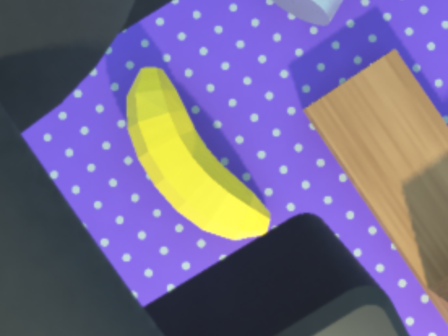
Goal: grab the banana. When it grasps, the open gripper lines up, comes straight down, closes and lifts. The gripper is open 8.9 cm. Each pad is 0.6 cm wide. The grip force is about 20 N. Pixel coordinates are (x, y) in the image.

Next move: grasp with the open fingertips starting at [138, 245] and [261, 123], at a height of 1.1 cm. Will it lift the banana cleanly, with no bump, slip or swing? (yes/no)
yes
